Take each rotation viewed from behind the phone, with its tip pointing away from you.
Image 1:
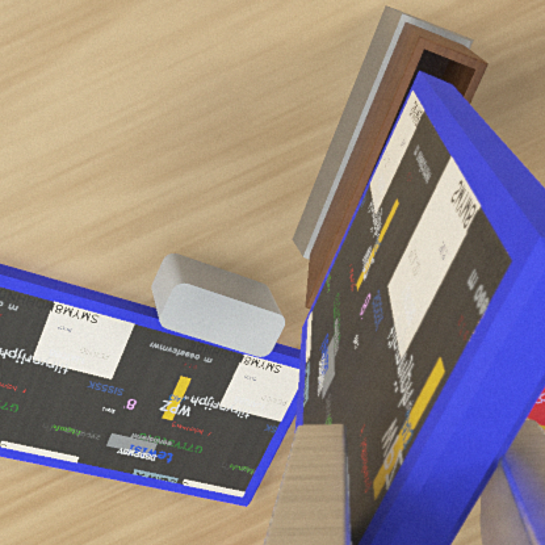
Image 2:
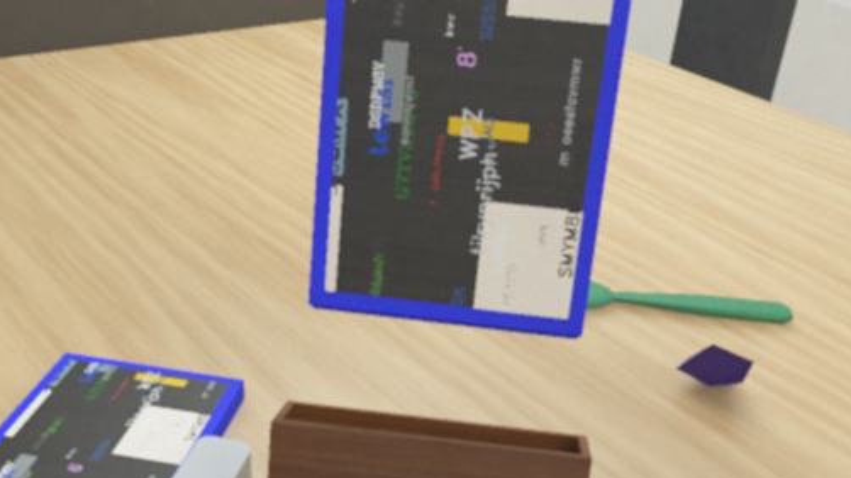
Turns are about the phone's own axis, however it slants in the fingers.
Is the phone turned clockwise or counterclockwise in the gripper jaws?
Clockwise

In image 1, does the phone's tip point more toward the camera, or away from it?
Away
